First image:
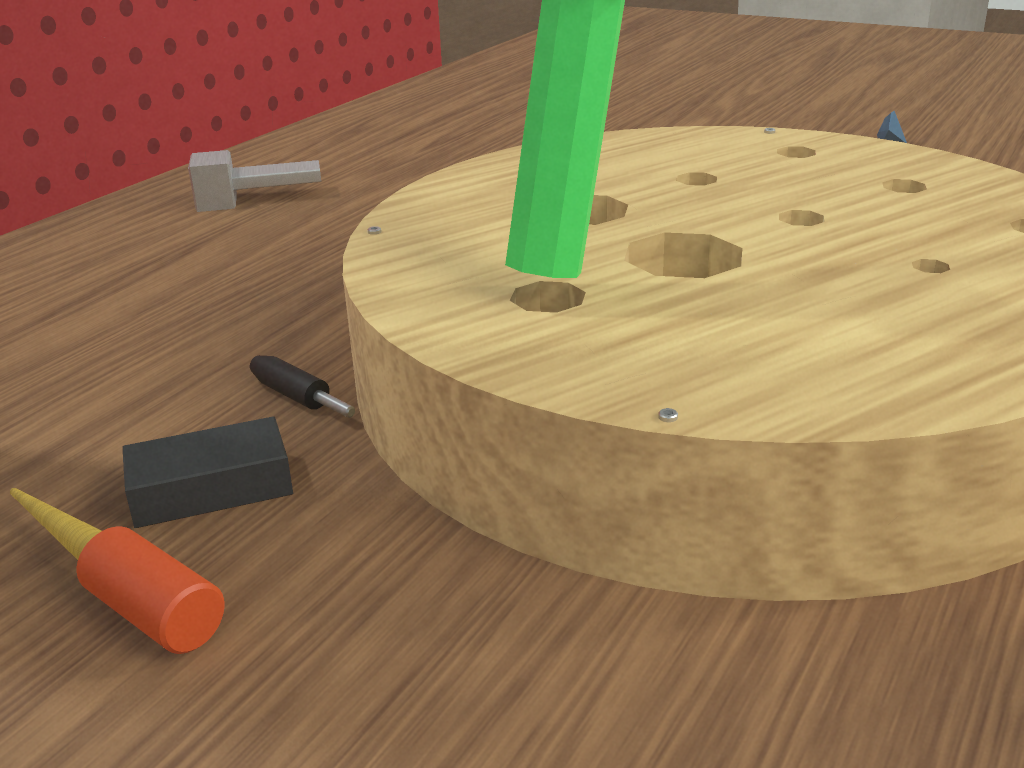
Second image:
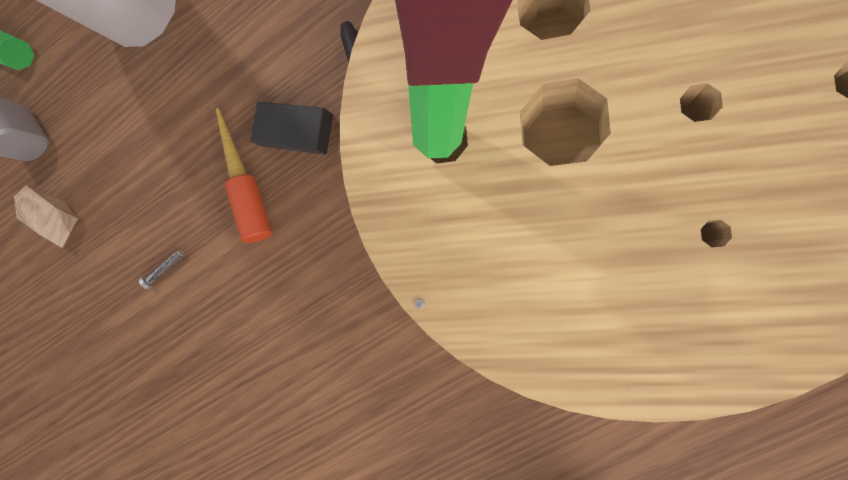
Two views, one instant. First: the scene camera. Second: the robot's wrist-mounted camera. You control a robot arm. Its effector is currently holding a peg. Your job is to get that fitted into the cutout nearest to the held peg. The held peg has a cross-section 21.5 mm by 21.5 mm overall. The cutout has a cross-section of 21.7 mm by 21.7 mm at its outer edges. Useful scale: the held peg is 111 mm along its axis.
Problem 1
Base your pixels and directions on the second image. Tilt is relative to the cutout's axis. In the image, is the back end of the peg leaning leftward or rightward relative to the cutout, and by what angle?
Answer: Rightward, 14°
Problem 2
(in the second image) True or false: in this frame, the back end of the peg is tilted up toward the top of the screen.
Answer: True
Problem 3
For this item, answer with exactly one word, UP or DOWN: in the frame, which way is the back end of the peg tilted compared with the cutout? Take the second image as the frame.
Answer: UP
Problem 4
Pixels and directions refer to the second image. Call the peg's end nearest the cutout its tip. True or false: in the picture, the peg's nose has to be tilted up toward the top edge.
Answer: True
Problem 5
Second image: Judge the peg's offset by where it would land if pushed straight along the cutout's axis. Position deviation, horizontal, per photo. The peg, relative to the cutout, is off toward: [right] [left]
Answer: Left
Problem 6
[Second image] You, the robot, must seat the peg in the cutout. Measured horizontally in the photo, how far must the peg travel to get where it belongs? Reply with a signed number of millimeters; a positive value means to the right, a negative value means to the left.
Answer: +1.5 mm
